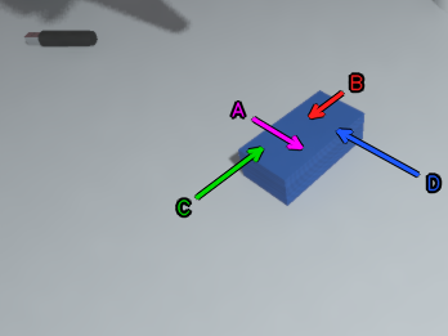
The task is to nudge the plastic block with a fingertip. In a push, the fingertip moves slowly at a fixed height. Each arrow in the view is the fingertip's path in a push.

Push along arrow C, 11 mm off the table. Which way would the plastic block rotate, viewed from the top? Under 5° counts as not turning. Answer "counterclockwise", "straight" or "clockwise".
clockwise
